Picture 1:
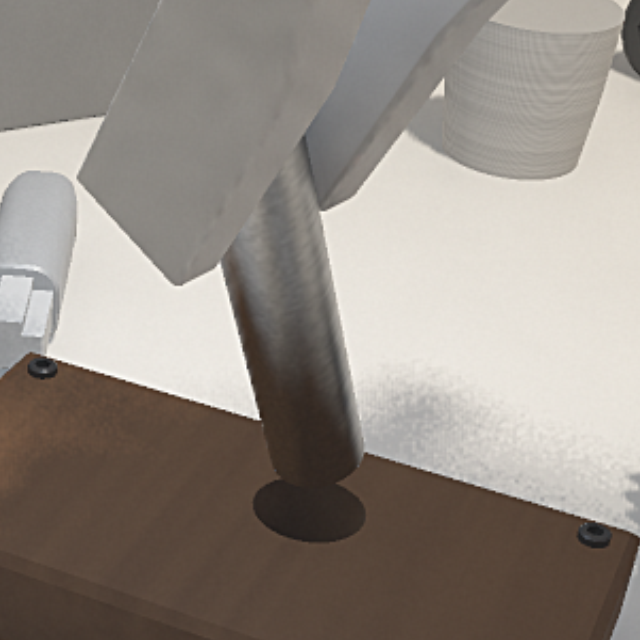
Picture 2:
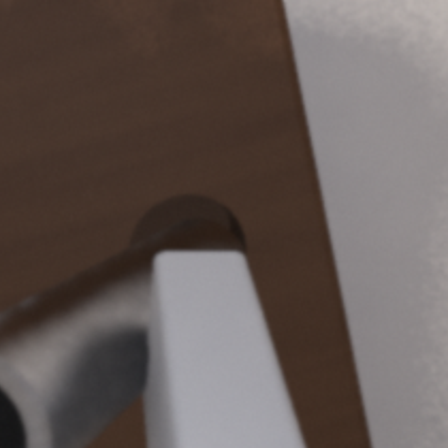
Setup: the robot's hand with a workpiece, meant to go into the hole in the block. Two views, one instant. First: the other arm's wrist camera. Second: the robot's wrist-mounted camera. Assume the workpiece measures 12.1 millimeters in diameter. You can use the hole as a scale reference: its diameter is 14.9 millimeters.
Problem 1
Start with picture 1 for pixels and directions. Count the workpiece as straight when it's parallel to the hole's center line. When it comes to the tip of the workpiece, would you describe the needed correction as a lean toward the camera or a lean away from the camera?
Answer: Toward
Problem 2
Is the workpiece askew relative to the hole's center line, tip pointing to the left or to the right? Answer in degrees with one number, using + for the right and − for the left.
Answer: 14
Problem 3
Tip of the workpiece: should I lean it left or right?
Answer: Left.
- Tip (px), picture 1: (317, 451)
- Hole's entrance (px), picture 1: (309, 508)
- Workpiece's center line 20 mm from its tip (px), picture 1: (292, 340)
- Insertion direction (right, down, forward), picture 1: [-0.06, 0.82, 0.56]
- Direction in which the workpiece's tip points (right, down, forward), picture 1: [0.22, 0.64, 0.73]
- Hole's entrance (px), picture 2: (187, 253)
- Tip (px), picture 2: (197, 269)
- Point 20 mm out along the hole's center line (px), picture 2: (212, 293)
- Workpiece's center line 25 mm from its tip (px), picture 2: (139, 311)
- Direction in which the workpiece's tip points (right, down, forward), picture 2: [0.36, -0.23, 0.91]
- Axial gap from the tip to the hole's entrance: 9 mm
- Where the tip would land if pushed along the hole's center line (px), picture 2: (187, 253)
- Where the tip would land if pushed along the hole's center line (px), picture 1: (309, 509)
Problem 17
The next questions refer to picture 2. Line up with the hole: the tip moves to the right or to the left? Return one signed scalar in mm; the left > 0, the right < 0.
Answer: 0
